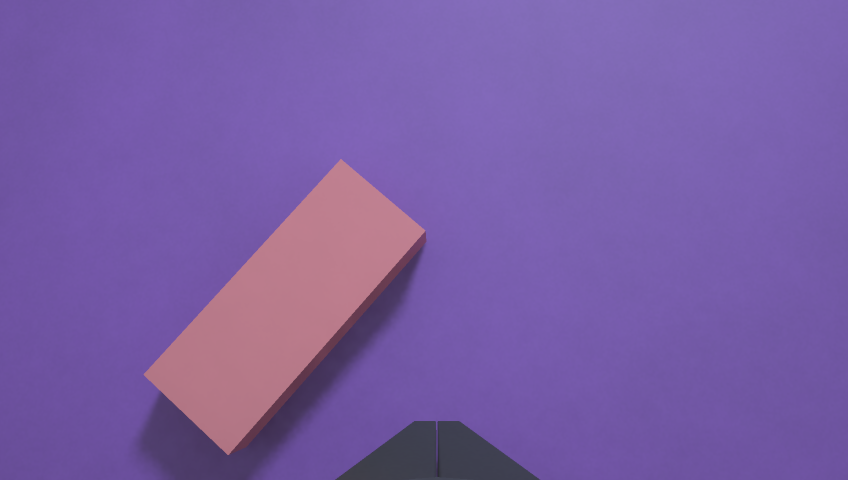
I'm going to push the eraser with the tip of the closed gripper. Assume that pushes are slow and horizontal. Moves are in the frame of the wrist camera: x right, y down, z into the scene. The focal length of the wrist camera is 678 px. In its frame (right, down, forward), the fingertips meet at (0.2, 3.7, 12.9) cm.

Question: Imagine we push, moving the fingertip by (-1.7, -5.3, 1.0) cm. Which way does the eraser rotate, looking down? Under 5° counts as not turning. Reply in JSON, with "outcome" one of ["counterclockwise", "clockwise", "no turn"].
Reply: {"outcome": "counterclockwise"}
